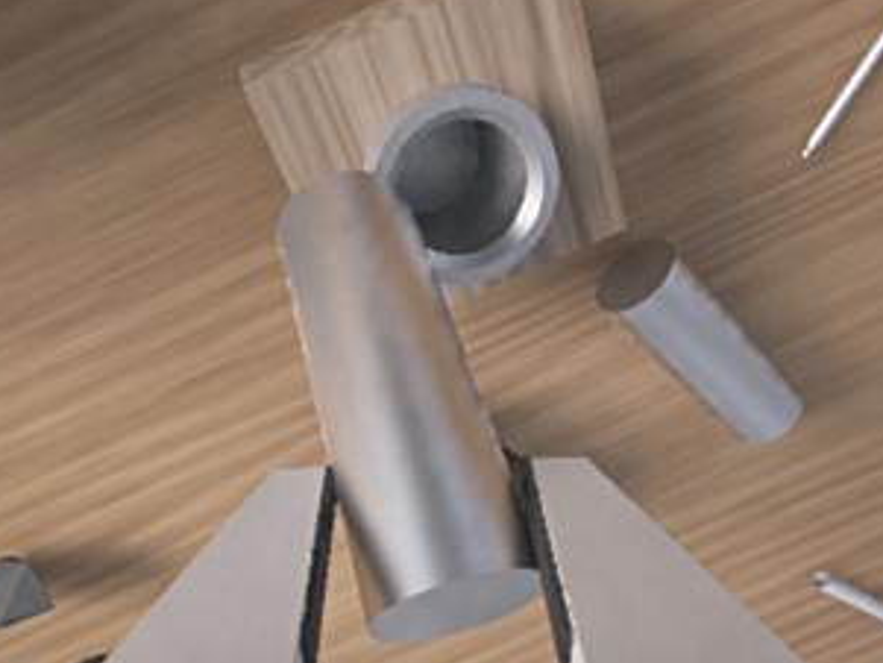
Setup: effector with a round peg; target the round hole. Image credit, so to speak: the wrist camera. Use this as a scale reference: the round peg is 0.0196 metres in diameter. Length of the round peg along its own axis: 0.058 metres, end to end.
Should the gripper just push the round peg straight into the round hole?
No. Tilt the round peg's back end 4 degrees left and 27 degrees up in the image, pivoting on its tip. Move the round peg 20 mm right and 3 mm up in the image. Then slide it straight in.
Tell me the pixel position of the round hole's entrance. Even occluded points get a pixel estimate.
[466, 192]
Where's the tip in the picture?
[344, 225]
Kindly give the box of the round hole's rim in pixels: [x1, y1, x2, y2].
[399, 120, 531, 259]
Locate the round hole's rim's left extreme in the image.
[399, 196]
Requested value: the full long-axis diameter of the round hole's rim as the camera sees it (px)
143
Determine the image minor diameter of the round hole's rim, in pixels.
128
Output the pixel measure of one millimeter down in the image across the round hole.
6.6
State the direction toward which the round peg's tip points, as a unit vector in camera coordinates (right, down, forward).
[-0.24, -0.82, 0.52]
